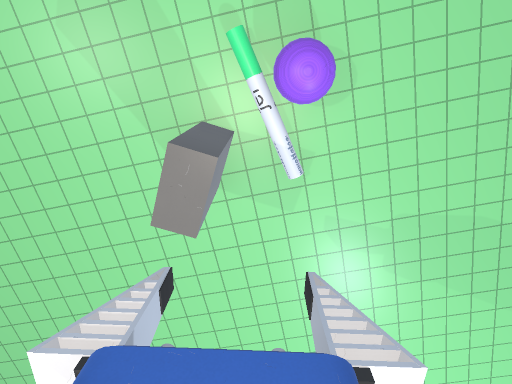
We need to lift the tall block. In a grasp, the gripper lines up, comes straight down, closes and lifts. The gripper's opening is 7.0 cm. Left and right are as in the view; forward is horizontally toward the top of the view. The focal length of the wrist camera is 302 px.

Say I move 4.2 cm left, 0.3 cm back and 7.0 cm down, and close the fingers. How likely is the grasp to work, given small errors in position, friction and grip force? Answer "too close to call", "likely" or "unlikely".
unlikely
